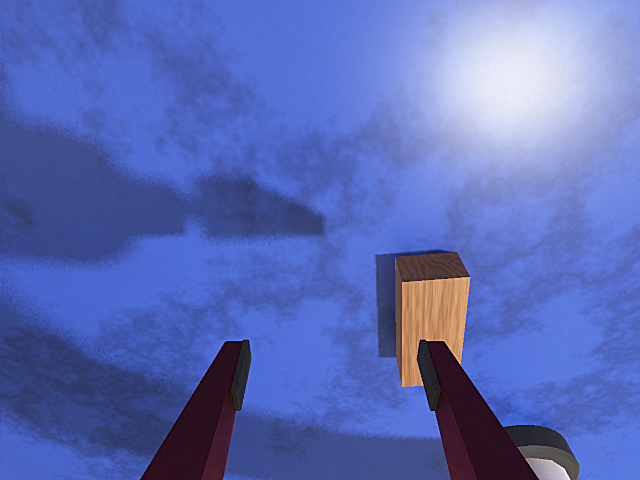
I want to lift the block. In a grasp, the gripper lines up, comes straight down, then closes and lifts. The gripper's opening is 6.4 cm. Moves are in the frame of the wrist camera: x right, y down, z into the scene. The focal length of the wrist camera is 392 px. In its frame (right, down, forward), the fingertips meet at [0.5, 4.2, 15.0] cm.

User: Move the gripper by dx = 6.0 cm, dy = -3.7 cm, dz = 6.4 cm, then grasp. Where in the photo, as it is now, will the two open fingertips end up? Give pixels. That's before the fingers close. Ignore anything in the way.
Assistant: [381, 248] and [499, 248]

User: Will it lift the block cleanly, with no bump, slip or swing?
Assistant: No.
